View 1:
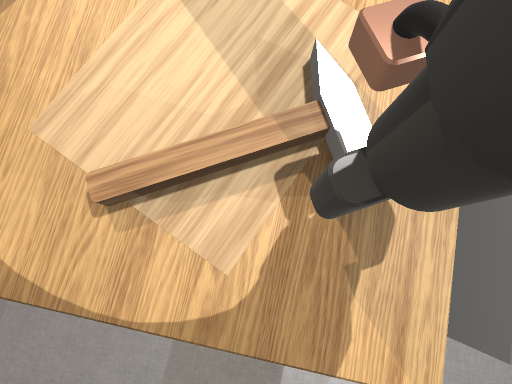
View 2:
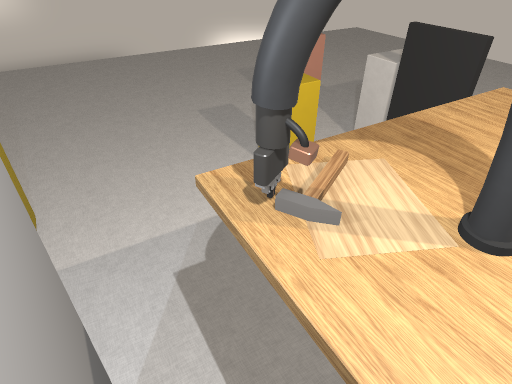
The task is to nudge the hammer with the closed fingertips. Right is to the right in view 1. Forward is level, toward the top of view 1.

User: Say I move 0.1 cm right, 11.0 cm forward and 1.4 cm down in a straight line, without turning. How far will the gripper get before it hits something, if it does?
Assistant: About 1.5 cm
